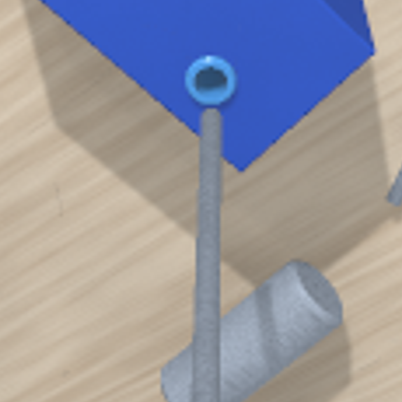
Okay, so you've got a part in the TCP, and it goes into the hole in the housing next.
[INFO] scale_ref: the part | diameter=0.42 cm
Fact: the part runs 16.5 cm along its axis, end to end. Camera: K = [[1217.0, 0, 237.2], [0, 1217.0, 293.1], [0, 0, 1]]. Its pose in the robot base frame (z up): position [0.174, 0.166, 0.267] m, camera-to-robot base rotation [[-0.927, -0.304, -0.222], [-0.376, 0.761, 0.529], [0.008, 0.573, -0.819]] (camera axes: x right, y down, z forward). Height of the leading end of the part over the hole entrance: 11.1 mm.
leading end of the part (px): (211, 117)
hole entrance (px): (210, 82)
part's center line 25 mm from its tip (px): (210, 178)
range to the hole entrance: 25.7 cm
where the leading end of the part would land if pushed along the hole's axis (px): (211, 93)
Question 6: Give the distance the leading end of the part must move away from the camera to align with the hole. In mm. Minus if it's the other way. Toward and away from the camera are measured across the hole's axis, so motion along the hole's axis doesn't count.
-2.4
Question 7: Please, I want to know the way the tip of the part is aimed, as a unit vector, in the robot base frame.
[0.00, 0.00, -1.00]
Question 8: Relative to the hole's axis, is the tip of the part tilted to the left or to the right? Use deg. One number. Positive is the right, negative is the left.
0
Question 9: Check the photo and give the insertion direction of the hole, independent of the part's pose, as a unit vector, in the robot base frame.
[0.00, 0.00, -1.00]
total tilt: 0°
